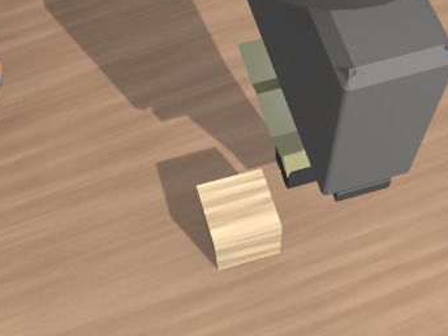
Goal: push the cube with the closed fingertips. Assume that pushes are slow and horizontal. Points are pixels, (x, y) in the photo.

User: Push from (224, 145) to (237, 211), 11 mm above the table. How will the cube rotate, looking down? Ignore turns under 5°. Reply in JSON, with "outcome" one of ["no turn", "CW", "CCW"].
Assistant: {"outcome": "no turn"}

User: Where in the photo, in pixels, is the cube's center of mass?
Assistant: (239, 220)
